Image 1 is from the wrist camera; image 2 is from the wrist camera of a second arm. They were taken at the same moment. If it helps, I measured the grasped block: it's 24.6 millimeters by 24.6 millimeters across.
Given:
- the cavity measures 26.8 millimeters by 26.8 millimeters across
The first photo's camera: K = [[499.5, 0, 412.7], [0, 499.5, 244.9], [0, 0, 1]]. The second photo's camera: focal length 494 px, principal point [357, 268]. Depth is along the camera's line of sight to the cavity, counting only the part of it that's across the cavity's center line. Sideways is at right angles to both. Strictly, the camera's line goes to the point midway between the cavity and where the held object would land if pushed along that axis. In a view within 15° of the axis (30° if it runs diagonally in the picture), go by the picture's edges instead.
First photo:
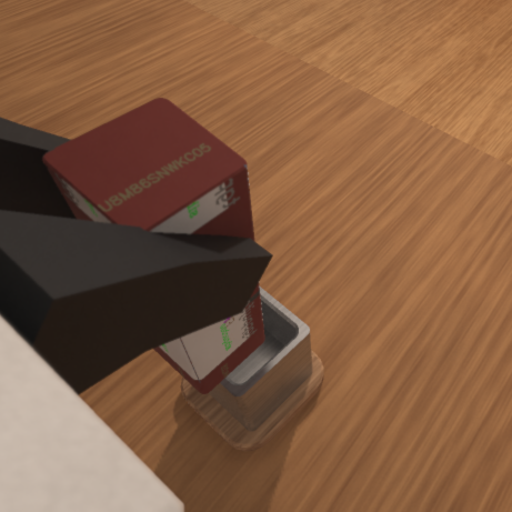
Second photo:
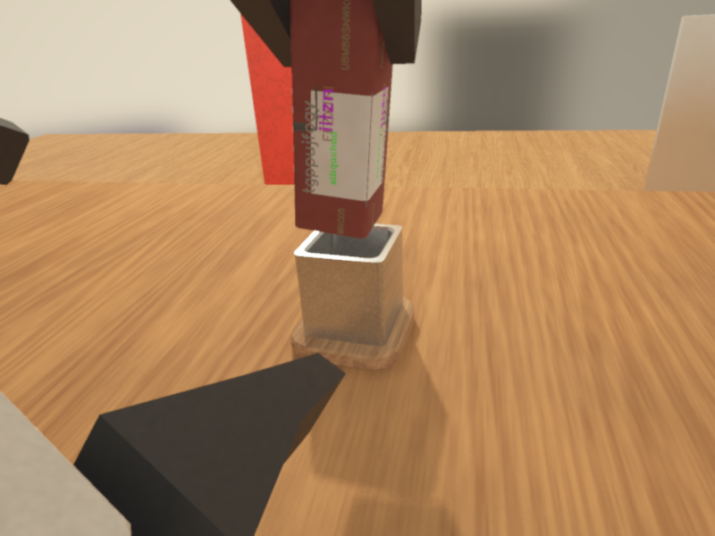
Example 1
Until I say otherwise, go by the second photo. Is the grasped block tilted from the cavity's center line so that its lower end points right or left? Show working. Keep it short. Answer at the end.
Lower end at [340, 219]
50 mm back along its center line: [344, 62]
If it were straight, that would be at [329, 62]
The difference has a component of 15.3 px right
At about 3.39 px/mm, that's 15.3 / 3.39 = 4.5 mm
Its tail end leans asin(4.5 / 50) = 5° that way, so its lower end points left
So: left

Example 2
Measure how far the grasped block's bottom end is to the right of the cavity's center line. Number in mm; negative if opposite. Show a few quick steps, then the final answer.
Lower end at [340, 219], cavity at [350, 239]
Gap along the axis ≈ 12.9 mm
Pushed straight in, it lands at [342, 253]
Its miss has a component of 8.6 px left
Scale that way ≈ 2.74 px/mm
Offset = 8.6 / 2.74 = 3.1 mm
So: -3.1

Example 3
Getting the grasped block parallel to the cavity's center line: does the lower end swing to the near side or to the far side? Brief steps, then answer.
If it were straight, the grasped block would be seen about 68° from end-on
It's seen about 66° from end-on
Its tail end leans 68 - 66 = 2° to the near side, so its lower end points to the far side
So: near side

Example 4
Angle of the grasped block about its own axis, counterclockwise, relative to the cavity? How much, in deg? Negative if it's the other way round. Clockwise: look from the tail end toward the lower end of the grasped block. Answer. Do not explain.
1

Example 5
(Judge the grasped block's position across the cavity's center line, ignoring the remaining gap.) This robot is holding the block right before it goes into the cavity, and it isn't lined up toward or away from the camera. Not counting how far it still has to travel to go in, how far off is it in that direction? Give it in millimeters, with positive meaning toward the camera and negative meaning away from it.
+11.6 mm
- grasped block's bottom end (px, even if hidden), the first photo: [209, 341]
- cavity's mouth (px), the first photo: [243, 333]
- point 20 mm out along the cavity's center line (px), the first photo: [234, 303]
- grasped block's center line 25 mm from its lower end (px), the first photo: [197, 305]
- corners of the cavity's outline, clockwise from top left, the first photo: [185, 336], [247, 287], [299, 330], [239, 386]
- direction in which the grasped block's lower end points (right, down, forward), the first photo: [-0.20, 0.55, 0.81]
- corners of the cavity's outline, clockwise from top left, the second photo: [329, 223], [393, 228], [375, 258], [303, 251]
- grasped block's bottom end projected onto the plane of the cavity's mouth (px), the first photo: [217, 359]
